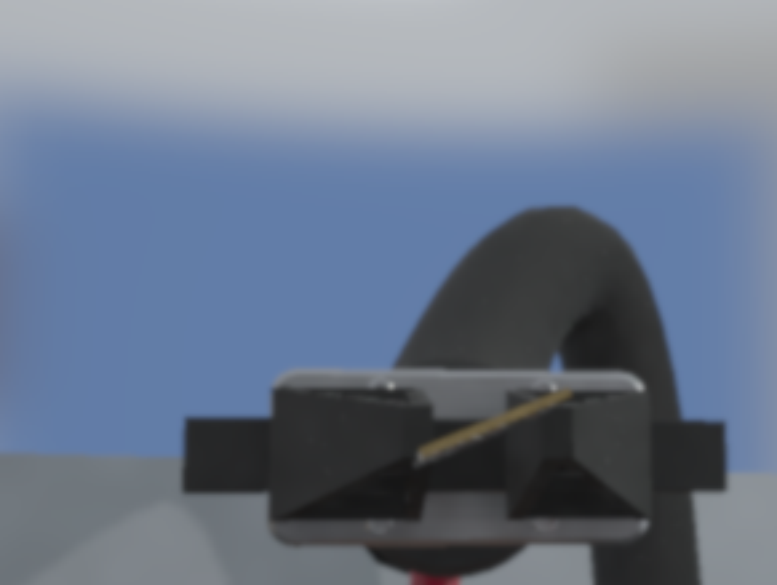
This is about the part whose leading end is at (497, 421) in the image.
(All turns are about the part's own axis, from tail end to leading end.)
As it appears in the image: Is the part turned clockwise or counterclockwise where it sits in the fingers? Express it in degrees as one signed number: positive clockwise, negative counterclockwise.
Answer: -23
